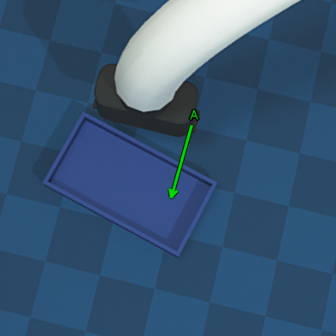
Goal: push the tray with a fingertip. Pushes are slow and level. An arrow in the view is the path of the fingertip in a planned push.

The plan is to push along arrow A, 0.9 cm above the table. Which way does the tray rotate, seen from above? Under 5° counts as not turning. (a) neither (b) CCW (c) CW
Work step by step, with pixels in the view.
The push goes from [191, 126] to [171, 197].
In the view, it goes mostly down.
The center of mass is at [130, 185].
The push's line passes right of the center of mass.
Pushing down, right of the center of mass, turns it clockwise.
Answer: c
